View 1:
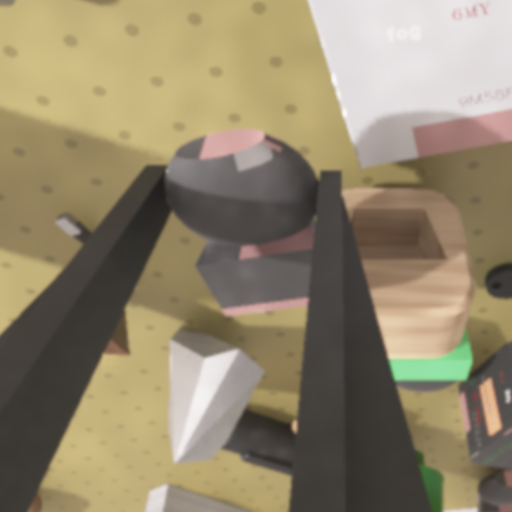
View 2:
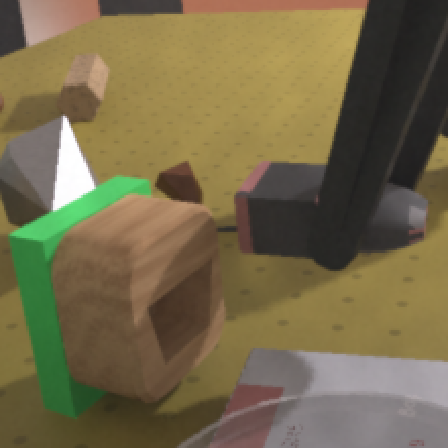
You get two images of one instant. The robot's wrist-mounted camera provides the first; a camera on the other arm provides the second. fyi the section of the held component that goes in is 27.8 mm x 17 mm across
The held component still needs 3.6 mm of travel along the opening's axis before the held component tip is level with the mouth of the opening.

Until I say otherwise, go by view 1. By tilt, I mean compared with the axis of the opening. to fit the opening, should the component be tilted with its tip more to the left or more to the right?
left
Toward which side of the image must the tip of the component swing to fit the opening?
Left
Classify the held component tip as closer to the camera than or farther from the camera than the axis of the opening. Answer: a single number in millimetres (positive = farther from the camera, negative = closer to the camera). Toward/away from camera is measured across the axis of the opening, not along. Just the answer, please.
-19.2
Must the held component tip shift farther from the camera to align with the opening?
Yes
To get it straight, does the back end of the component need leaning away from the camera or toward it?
Toward the camera
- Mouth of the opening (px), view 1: (391, 233)
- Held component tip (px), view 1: (285, 280)
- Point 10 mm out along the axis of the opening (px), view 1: (394, 209)
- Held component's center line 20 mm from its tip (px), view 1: (260, 227)
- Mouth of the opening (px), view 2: (184, 313)
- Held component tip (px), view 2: (247, 207)
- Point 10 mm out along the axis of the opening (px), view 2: (219, 321)
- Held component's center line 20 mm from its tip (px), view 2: (323, 212)
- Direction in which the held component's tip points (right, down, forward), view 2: [-0.97, -0.07, 0.24]
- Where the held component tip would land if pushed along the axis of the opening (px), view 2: (235, 206)
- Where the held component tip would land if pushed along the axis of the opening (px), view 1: (286, 288)
